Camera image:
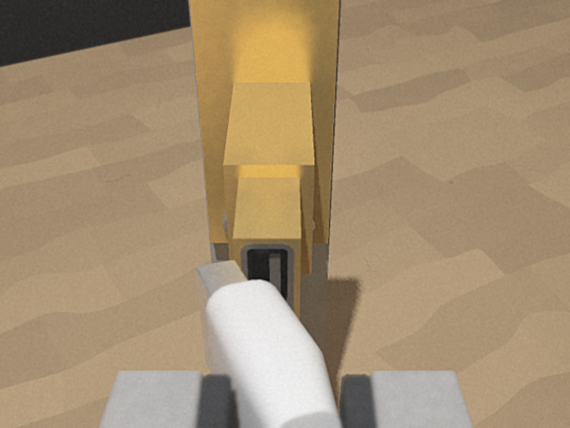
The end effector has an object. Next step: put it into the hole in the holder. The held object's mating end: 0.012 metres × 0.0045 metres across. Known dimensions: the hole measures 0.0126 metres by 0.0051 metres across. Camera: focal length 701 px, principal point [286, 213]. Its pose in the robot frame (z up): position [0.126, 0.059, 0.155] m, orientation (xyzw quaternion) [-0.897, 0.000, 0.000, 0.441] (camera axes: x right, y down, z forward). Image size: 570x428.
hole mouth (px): [268, 286]
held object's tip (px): [219, 310]
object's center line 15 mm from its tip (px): [255, 380]
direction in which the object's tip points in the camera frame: [-0.31, -0.32, 0.90]
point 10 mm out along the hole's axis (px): [266, 345]
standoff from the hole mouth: 9.1 mm
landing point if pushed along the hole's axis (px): [224, 257]
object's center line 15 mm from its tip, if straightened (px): [207, 422]
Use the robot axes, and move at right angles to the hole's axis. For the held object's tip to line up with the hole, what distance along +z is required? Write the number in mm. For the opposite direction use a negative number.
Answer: -4.9
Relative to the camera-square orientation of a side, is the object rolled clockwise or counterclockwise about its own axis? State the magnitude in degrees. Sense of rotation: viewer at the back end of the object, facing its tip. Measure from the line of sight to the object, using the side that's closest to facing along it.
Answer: 19° clockwise
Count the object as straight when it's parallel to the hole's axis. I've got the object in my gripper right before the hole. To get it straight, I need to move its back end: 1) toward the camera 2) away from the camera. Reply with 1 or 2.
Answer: 2
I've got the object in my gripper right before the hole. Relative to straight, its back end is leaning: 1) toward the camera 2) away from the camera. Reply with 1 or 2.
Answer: 1
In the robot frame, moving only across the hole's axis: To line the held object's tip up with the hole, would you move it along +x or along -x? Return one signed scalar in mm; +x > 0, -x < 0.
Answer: 5.2
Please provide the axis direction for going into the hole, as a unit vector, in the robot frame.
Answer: [0.00, 1.00, 0.00]
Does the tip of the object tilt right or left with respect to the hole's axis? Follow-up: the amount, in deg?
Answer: 16° left
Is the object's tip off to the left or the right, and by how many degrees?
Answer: The left, 16°
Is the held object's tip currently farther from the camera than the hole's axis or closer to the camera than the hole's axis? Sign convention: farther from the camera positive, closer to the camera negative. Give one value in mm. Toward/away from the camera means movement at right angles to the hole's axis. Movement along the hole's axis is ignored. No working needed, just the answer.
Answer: -4.4
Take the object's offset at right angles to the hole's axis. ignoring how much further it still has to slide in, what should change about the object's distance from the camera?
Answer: make it farther
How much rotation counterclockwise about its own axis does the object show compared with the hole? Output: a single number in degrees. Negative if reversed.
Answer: 0
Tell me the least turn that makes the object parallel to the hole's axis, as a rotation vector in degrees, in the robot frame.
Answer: [18, 0, -18]
